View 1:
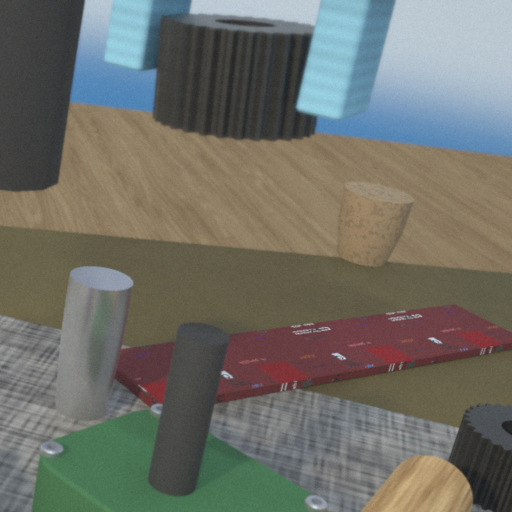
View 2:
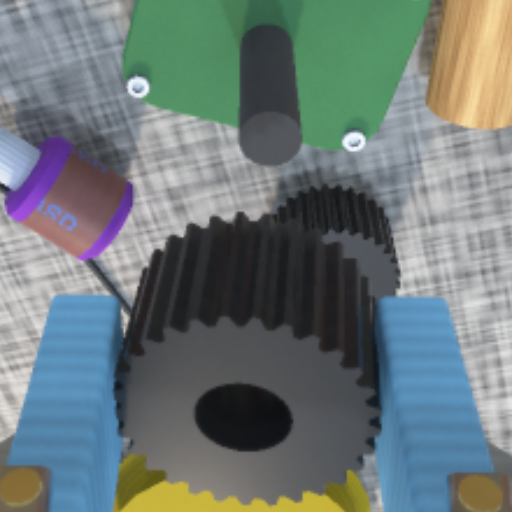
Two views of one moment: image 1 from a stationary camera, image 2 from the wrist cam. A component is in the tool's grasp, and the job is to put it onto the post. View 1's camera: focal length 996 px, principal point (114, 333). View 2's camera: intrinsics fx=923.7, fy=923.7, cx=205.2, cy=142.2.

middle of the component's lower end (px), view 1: (233, 123)
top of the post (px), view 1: (203, 333)
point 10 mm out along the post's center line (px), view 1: (211, 295)
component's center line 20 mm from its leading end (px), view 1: (244, 29)
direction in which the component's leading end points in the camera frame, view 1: [-0.07, 0.92, 0.39]
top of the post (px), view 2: (270, 139)
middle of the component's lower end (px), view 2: (255, 307)
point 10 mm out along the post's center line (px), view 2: (271, 166)
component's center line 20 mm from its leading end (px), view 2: (243, 410)
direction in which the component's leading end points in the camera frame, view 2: [0.12, -0.53, 0.84]
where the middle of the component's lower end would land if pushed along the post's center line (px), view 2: (253, 138)
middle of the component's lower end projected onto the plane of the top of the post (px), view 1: (191, 328)
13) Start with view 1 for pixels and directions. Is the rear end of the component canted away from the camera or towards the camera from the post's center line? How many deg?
0 degrees
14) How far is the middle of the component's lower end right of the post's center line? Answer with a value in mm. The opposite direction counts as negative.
-3.1
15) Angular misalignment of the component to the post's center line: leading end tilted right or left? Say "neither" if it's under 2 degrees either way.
right
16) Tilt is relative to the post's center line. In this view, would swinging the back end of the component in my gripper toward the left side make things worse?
Yes
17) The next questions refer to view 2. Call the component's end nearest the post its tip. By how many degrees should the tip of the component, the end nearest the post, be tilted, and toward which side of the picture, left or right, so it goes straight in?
5° to the left
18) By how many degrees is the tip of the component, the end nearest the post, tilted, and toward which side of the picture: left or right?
5° to the right
